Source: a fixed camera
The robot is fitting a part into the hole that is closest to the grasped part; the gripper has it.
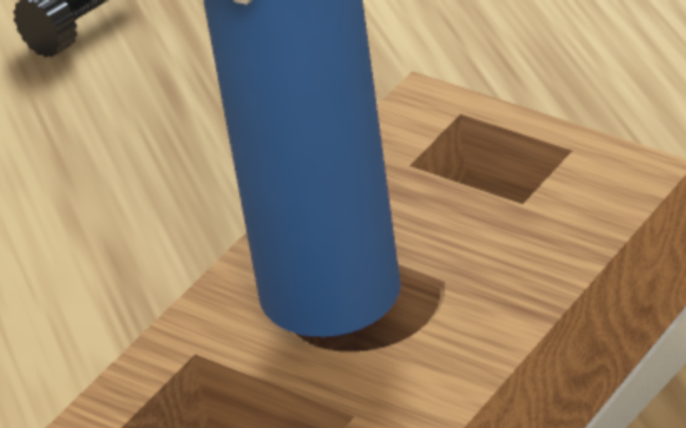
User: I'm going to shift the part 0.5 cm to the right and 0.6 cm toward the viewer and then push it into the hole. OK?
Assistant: Not yet. That move goes the wrong way. Move the part 0.5 cm to the right and 0.6 cm away from the viewer. Then guide it straight in.

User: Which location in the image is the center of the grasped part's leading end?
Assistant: (329,288)

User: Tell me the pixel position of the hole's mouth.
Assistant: (360,294)

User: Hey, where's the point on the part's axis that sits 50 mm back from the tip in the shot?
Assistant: (290,45)

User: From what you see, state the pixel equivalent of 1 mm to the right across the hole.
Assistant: 5.8

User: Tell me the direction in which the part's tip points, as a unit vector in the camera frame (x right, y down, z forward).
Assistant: [0.07, 0.70, 0.71]

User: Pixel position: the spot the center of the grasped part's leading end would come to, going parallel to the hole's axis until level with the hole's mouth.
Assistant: (335,321)

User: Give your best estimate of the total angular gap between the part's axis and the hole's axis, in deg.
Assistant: 0°
